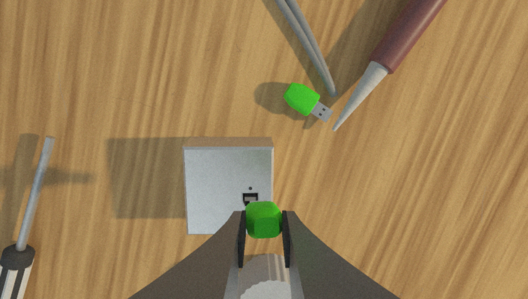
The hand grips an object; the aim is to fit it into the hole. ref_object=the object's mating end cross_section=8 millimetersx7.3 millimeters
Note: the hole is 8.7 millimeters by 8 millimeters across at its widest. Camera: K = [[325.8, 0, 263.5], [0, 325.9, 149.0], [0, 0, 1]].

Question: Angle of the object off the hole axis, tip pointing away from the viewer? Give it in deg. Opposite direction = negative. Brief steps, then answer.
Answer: Tip at (258, 208)
20 mm back along its center line: (263, 220)
If it were straight, that would be at (258, 227)
The difference has a component of 6.8 px toward the viewer
At about 2.19 px/mm, that's 6.8 / 2.19 = 3.1 mm
Its tail end leans asin(3.1 / 20) = 9° that way, so its tip points away from the viewer
Final answer: 9
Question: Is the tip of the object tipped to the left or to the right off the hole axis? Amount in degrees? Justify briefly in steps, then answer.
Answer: Tip at (258, 208)
20 mm back along its center line: (263, 220)
If it were straight, that would be at (258, 227)
The difference has a component of 4.7 px to the right
At about 2.38 px/mm, that's 4.7 / 2.38 = 2.0 mm
Its tail end leans asin(2.0 / 20) = 6° that way, so its tip points to the left
Final answer: Left, 6°
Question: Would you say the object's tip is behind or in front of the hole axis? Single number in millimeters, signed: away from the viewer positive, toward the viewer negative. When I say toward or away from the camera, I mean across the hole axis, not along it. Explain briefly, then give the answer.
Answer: Tip at (258, 208), hole at (250, 199)
Gap along the axis ≈ 27.5 mm
Pushed straight in, it lands at (257, 187)
Its miss has a component of 11.8 px toward the viewer
Scale that way ≈ 1.66 px/mm
Offset = 11.8 / 1.66 = 7.1 mm
Final answer: -7.1
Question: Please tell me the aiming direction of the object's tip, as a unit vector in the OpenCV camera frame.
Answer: [-0.13, -0.08, 0.99]
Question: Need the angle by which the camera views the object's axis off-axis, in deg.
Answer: 16°
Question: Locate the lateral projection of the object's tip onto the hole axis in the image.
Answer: (249, 221)
